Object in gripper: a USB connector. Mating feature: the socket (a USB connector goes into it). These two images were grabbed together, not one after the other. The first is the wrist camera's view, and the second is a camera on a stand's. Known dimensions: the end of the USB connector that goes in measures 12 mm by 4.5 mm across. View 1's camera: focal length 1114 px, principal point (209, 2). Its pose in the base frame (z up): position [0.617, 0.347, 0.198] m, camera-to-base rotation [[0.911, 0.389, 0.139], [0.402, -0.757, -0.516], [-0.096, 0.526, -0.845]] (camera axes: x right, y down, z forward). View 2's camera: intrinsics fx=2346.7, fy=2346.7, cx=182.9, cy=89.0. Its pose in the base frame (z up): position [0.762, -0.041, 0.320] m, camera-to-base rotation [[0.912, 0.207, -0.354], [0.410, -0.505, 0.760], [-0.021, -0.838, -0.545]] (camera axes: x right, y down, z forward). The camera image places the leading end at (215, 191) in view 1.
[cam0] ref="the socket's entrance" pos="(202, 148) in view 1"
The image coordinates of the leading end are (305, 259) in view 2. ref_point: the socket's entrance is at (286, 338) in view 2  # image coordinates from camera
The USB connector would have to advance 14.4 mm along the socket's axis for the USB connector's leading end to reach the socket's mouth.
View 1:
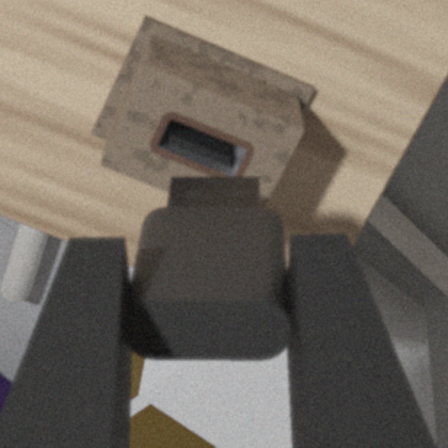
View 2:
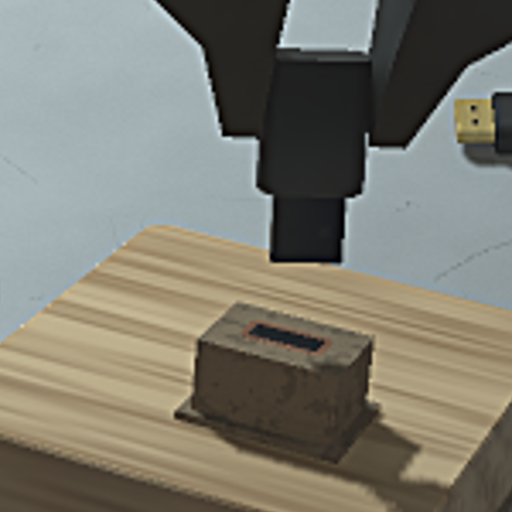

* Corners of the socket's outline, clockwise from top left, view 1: (170, 117), (247, 149), (233, 177), (156, 146)
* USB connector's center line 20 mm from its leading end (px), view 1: (210, 261)
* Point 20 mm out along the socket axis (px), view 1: (202, 215)
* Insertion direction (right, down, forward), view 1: [-0.01, -0.32, 0.95]
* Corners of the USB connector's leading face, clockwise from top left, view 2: (268, 253), (339, 255), (342, 264), (270, 262)
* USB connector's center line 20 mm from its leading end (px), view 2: (312, 144)
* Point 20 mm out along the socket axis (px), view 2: (298, 228)
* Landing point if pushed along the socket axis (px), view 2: (296, 337)
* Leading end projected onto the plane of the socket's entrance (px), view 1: (213, 144)

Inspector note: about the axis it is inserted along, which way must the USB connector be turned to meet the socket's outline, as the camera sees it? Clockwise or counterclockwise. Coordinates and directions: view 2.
clockwise

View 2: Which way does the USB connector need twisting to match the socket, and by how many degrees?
Clockwise, 25°

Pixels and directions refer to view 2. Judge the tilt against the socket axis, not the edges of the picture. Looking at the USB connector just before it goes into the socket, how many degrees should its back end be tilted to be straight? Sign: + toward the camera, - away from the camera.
+4°

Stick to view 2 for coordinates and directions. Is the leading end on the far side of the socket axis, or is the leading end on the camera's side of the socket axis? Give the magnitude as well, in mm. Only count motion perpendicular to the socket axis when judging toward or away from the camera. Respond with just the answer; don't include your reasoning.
0.8 mm to the far side

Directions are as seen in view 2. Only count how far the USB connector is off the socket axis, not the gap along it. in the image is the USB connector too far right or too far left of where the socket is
too far right

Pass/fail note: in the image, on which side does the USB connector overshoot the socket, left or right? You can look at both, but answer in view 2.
Right

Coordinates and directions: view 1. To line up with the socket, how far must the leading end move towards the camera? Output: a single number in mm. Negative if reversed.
-0.6

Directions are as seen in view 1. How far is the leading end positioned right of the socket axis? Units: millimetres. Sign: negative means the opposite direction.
1.7

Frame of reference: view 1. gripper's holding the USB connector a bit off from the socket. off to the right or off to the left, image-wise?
to the right

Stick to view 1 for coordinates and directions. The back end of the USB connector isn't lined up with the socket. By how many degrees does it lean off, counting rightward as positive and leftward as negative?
-2°

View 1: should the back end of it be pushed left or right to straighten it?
right
